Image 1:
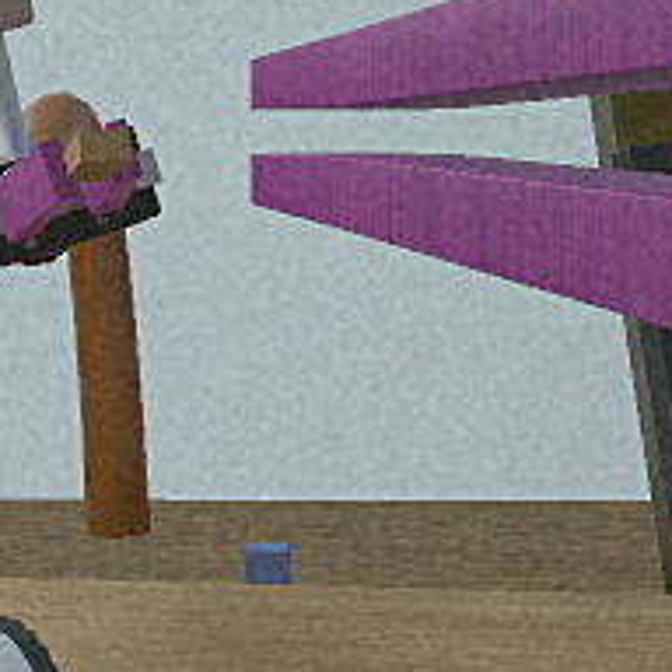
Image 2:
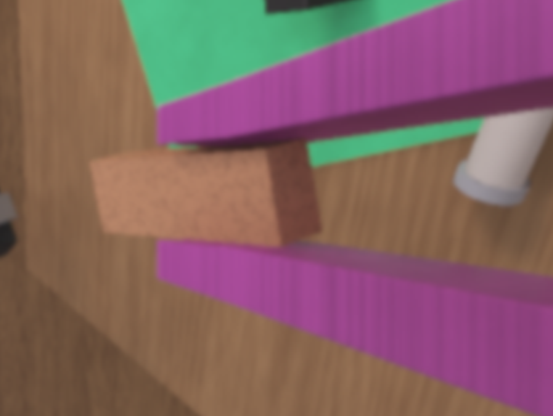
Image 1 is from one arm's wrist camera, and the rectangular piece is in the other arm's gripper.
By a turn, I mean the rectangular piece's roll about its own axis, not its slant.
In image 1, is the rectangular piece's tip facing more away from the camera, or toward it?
Toward
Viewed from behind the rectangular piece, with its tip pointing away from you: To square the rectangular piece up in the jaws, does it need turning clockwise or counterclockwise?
Clockwise
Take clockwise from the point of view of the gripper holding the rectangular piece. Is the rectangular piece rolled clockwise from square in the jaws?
No
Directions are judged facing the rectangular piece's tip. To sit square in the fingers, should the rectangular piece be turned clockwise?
No
